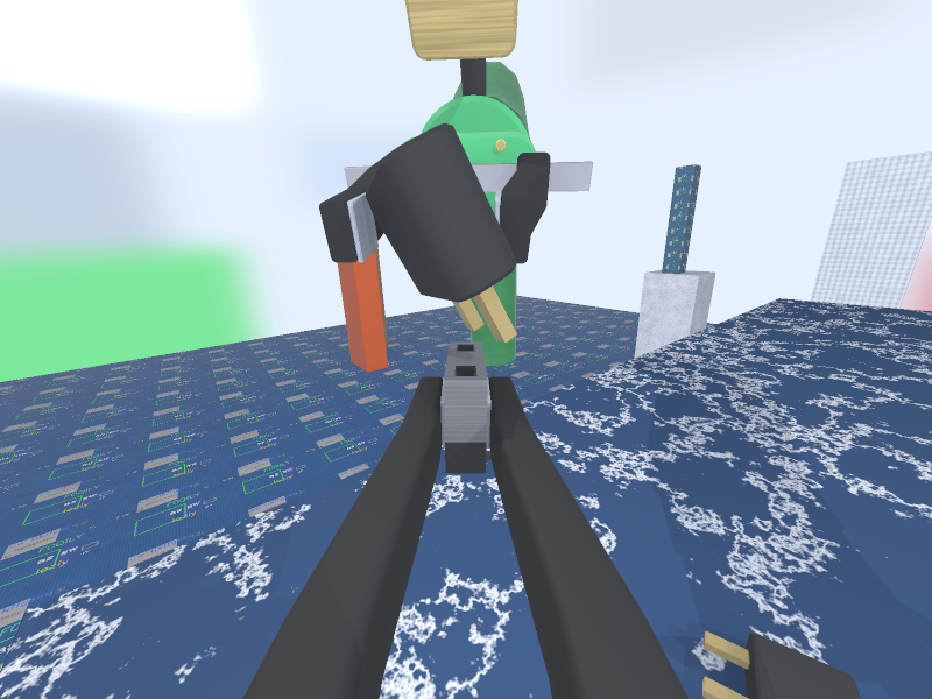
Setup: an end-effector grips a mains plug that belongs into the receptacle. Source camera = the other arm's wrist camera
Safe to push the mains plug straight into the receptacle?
No. Tilt the mains plug's tail end 27.9 degrees right and 7.2 degrees away from the camera, pivoting on its tip. Twist it 21.7 degrees clockwise, as seen from its tail end. Move the mains plug 7.2 mm left and 2.3 mm towards the camera. Then guide it straight in.
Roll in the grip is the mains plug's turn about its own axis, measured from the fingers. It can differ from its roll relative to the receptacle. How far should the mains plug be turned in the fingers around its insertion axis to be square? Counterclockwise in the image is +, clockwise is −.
-30.0°
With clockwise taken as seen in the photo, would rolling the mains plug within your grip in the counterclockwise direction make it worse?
Yes
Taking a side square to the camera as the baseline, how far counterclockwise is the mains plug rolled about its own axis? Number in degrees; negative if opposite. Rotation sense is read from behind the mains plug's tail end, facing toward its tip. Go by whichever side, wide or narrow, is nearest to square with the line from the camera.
16.9
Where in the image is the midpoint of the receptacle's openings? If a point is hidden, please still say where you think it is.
(465, 357)
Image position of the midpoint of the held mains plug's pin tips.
(490, 332)
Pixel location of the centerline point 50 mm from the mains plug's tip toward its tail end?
(400, 166)
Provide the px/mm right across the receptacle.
3.3
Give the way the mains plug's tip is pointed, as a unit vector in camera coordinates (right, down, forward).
[0.47, 0.80, 0.36]
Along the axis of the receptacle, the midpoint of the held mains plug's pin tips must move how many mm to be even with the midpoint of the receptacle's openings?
7.4 mm
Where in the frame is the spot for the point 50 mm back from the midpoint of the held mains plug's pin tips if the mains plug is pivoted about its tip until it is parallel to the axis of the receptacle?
(494, 142)
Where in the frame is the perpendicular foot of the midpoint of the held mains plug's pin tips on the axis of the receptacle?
(465, 334)
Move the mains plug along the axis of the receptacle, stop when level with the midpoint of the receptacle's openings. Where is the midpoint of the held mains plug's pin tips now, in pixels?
(489, 355)
